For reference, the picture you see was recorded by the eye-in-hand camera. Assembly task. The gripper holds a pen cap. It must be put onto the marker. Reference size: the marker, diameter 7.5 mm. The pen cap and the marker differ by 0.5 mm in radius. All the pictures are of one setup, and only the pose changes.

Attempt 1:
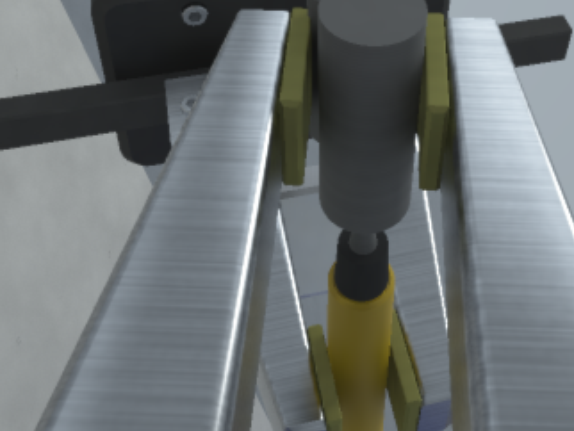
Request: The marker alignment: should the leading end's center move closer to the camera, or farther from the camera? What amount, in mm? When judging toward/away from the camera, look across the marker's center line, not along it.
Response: 0.0 mm
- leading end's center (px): [364, 196]
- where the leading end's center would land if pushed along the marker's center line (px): [364, 218]

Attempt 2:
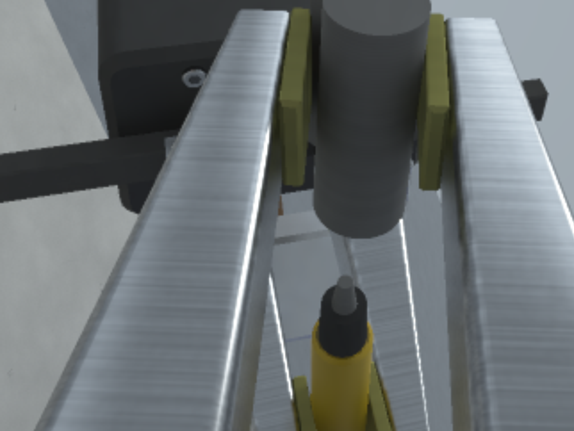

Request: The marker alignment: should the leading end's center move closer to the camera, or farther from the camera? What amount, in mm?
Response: farther, 3.8 mm
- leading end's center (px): [358, 203]
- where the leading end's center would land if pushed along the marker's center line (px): [352, 306]

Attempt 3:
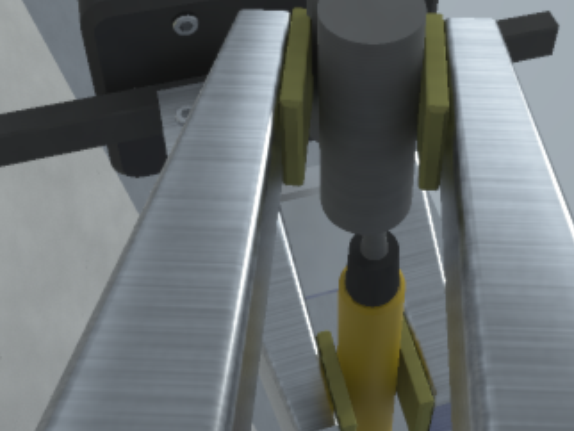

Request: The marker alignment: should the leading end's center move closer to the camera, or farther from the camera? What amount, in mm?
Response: farther, 0.1 mm
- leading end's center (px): [366, 198]
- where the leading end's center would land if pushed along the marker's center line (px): [365, 223]

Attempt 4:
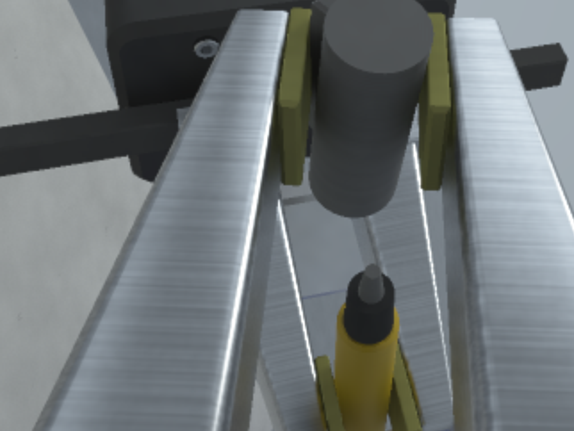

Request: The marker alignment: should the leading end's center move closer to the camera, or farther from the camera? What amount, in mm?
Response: closer, 3.5 mm
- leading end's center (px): [352, 177]
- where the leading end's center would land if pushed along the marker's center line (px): [348, 246]

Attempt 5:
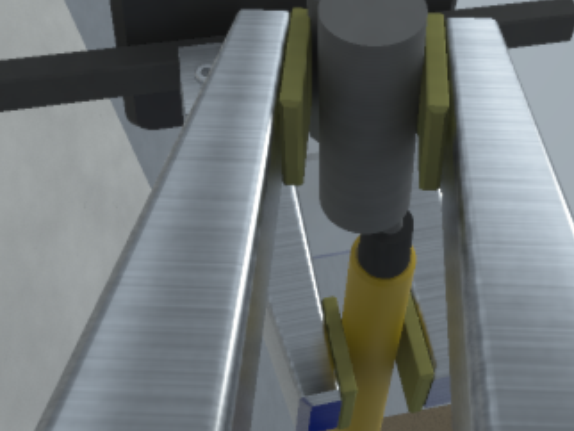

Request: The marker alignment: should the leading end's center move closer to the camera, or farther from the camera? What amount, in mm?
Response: farther, 2.7 mm
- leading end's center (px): [364, 196]
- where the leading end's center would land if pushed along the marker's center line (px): [362, 211]

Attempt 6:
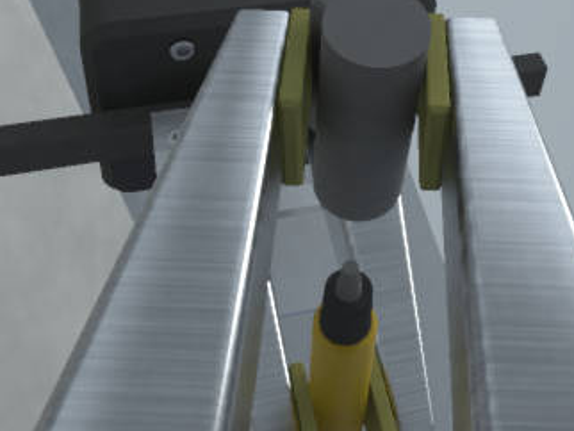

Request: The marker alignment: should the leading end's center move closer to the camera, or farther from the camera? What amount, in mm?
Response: closer, 3.8 mm
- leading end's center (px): [357, 182]
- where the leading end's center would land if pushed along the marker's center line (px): [351, 242]

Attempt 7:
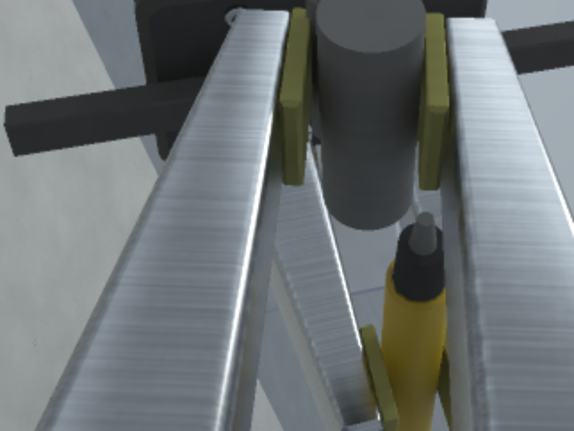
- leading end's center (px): [367, 192]
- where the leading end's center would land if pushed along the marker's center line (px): [366, 215]

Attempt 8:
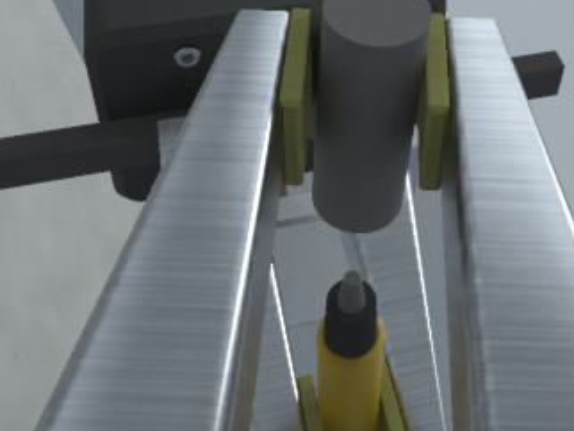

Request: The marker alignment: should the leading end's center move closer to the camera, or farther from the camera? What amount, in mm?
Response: closer, 4.3 mm
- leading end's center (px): [357, 196]
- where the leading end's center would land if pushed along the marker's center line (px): [355, 249]
